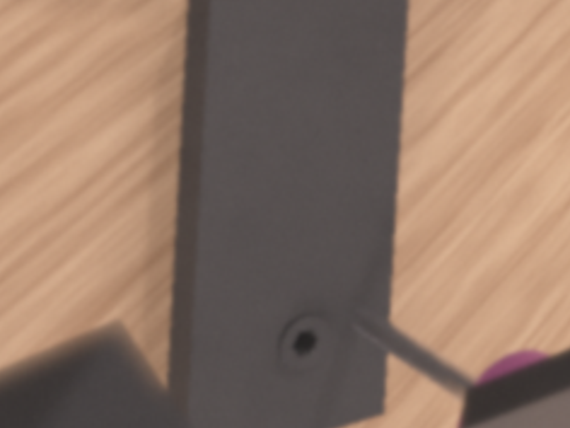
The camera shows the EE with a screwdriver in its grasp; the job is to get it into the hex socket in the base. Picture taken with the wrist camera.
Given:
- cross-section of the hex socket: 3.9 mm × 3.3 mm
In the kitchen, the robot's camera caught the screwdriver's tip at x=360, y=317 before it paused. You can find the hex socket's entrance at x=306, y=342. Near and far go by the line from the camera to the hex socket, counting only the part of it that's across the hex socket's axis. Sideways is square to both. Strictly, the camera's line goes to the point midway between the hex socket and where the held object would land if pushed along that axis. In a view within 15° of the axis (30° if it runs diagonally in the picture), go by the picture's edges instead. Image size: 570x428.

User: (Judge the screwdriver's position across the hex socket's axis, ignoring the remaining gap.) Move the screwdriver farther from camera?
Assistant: No

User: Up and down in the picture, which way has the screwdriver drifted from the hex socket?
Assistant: Up

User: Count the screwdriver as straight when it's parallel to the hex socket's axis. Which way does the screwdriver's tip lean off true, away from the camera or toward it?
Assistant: Away

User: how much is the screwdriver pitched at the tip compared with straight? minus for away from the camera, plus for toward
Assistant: -9°

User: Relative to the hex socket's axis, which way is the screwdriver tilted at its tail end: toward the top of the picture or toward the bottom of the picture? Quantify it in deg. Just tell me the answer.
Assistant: up, 1°

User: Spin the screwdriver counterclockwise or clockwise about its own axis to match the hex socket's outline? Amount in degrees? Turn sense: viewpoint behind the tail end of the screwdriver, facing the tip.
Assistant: Hard to tell from this view: somewhere between 23° clockwise and 6° counterclockwise. I'd look again from closer, or from another side.
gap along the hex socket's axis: 0.4 mm
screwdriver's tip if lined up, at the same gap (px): x=307, y=343
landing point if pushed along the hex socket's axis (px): x=359, y=316
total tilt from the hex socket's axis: 9°
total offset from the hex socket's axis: 8.2 mm
